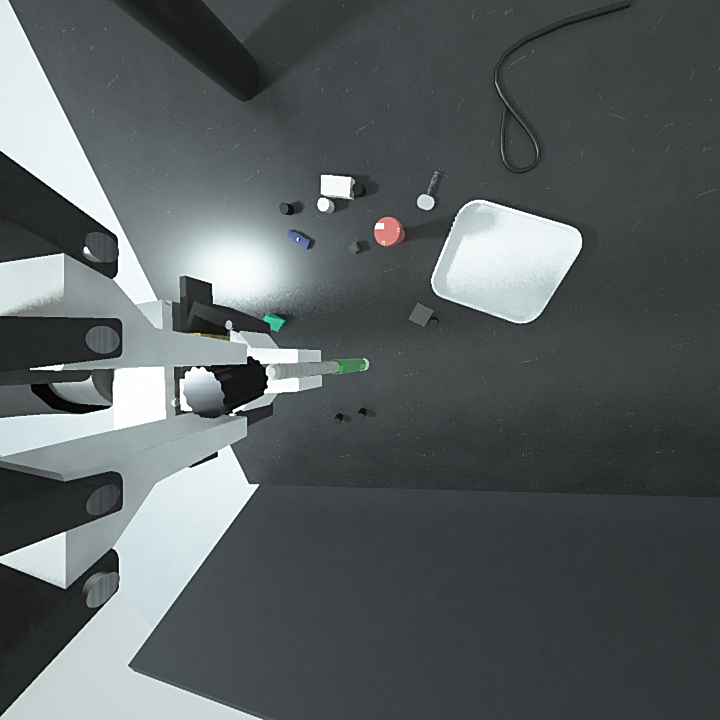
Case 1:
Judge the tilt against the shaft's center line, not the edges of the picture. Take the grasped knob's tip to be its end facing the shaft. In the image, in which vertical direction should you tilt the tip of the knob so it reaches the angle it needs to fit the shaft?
Down
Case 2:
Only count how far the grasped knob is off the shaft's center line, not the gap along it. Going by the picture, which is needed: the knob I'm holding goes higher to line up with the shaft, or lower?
higher
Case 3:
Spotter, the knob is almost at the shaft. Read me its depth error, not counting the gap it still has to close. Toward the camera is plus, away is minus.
-2.3 mm
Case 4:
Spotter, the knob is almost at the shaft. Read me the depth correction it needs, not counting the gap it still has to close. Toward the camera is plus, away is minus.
+2.3 mm
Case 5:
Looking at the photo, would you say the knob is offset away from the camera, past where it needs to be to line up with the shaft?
Yes
